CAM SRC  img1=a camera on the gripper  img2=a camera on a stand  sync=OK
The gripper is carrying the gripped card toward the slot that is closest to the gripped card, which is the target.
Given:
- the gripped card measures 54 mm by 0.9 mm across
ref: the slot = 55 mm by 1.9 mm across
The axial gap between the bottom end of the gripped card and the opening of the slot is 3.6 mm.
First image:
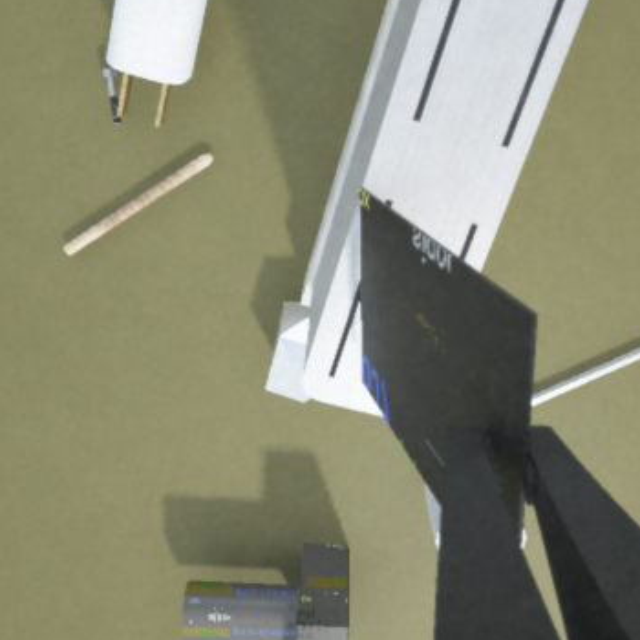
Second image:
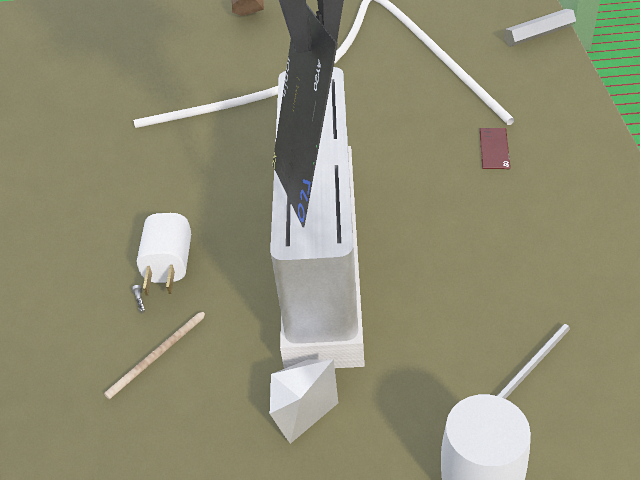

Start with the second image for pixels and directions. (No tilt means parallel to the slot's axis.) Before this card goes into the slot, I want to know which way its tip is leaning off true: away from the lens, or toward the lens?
Toward the lens

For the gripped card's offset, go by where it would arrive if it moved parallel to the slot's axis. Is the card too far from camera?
Yes

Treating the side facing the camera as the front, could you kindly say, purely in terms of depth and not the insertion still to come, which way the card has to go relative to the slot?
Toward the front

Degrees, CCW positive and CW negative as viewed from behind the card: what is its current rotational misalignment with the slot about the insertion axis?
16°

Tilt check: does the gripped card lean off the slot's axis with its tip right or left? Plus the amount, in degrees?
left, 15 degrees

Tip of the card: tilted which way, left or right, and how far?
15° to the left
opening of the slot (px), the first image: (359, 293)
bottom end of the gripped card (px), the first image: (361, 288)
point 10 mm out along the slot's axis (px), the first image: (359, 310)
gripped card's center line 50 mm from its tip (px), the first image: (434, 373)
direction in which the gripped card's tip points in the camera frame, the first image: [-0.27, -0.27, 0.92]
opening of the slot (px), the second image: (288, 205)
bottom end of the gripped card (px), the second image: (287, 194)
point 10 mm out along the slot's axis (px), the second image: (286, 189)
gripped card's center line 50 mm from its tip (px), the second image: (303, 97)
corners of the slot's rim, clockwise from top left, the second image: (287, 168), (291, 168), (289, 245), (285, 245)
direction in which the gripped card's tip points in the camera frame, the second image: [-0.16, 0.81, 0.57]
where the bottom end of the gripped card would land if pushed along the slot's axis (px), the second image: (288, 200)
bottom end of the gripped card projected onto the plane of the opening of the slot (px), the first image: (361, 282)

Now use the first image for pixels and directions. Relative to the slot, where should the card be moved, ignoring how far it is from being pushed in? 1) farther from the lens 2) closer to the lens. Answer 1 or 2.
1

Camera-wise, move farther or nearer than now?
Farther
